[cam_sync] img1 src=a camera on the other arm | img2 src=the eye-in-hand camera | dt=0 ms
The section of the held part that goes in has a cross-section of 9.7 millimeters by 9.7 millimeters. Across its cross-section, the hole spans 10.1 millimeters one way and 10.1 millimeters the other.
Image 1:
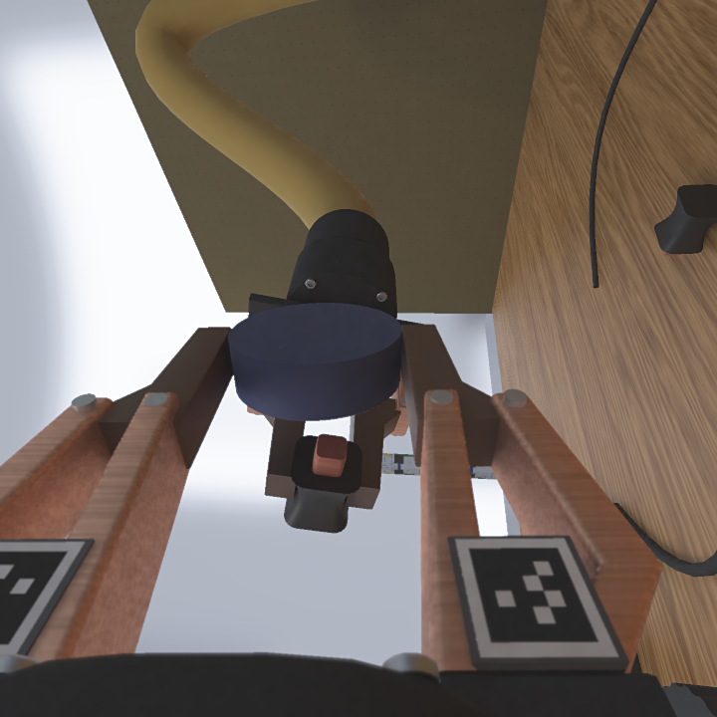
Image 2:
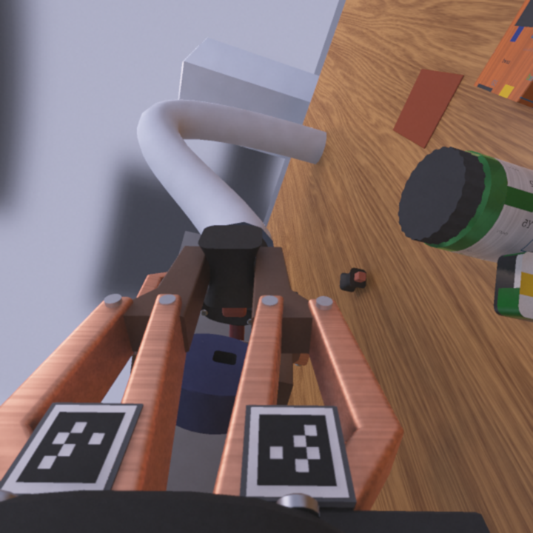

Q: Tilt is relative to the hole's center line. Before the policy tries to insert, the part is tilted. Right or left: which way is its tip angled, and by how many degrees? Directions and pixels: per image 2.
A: Right, 12 degrees
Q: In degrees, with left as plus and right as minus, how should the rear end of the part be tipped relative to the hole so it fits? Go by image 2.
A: -12°
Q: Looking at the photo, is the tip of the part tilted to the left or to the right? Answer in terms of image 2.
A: To the right.
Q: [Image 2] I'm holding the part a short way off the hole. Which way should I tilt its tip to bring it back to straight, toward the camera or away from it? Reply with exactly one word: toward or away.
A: toward
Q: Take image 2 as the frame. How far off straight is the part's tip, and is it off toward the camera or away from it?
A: 17°, away from the camera
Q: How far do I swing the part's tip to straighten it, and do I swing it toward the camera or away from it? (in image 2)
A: 17°, toward the camera
